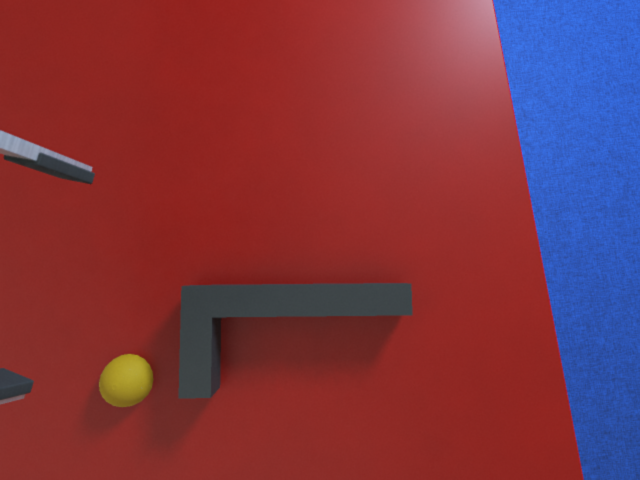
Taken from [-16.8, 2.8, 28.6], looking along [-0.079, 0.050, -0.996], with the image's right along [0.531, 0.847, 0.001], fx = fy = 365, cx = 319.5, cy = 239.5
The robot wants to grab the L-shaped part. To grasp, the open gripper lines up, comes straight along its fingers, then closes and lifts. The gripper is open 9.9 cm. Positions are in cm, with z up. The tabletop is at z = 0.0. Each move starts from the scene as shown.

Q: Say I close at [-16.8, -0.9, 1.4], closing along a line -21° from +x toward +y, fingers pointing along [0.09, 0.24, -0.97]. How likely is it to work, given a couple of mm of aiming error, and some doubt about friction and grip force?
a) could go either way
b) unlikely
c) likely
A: c

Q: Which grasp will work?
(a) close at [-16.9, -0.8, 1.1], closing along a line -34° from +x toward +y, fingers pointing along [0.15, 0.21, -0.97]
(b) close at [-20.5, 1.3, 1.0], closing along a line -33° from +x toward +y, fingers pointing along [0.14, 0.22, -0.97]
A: (a)

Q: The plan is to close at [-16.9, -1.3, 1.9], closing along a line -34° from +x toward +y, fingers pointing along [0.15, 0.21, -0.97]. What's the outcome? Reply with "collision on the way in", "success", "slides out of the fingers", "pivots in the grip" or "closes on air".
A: success

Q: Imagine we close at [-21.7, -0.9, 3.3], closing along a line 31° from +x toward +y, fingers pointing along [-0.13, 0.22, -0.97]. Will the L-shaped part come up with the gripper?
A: No

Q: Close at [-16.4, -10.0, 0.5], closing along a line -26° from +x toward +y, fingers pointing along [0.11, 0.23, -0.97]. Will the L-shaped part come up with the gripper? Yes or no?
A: No

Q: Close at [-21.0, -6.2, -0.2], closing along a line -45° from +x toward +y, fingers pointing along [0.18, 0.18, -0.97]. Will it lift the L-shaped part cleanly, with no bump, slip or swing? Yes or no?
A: No

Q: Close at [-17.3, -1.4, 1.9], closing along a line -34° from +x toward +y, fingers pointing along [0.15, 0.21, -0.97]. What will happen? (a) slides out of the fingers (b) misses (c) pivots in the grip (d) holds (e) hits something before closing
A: d

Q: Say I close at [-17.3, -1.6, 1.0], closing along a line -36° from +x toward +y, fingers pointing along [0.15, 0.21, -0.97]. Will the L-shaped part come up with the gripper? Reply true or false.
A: true
